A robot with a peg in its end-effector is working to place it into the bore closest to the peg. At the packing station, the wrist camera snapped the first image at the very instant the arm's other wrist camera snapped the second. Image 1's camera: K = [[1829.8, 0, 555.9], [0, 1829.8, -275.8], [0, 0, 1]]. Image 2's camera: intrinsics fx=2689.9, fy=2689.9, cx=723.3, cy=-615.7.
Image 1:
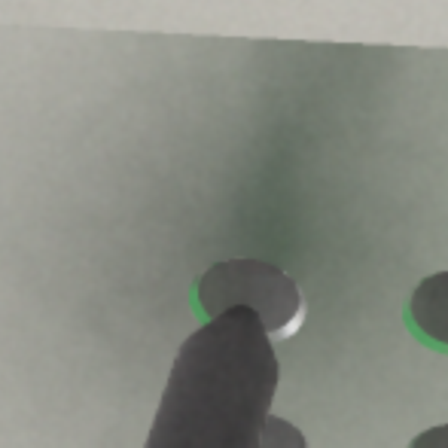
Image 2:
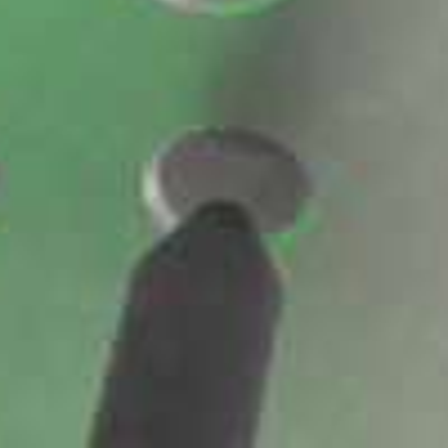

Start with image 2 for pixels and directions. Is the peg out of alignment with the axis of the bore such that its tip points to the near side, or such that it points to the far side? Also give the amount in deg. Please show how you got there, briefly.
If it were straight, the peg would be seen about 47° from end-on
It's seen about 47° from end-on
Its rear end leans 47 - 47 = 0°
So: 0 degrees
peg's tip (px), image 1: [242, 319]
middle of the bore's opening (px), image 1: [247, 302]
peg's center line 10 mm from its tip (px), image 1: [205, 435]
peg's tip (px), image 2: [222, 221]
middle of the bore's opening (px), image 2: [230, 192]
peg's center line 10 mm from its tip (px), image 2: [182, 397]
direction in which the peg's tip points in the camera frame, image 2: [0.01, -0.49, 0.87]
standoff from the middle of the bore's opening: 1.7 mm
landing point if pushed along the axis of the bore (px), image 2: [230, 194]
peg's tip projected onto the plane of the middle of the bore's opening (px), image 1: [247, 301]
